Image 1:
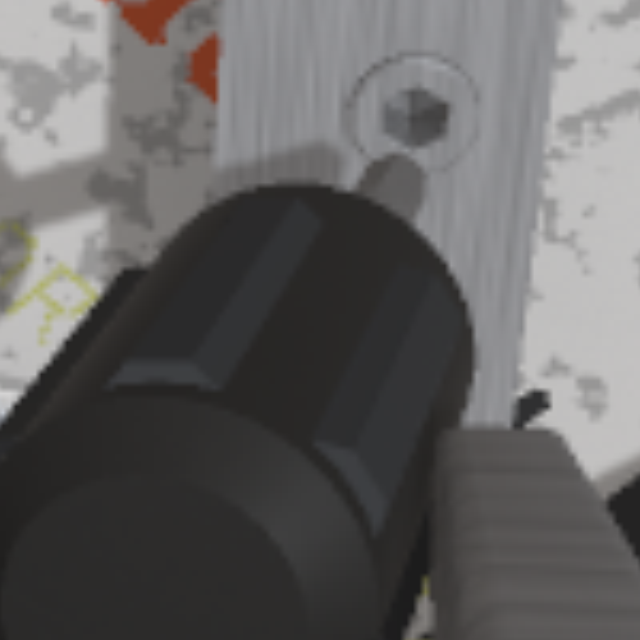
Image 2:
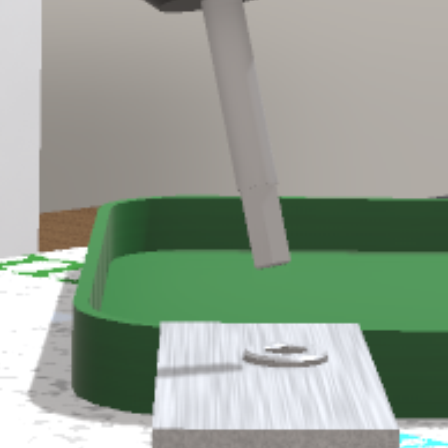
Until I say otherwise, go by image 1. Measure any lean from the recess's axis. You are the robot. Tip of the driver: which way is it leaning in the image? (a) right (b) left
a

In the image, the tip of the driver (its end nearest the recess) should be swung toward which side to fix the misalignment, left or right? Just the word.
left

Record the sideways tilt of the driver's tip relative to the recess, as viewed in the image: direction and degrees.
Right, 10°

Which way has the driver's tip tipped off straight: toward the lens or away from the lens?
Away from the lens, by 13°.

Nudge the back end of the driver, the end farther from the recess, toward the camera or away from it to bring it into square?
Away from it

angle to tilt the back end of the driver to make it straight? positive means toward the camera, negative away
-13°

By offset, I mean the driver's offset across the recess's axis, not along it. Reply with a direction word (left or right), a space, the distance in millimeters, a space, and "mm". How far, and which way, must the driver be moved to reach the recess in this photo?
right 1.8 mm

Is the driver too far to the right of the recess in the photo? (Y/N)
N
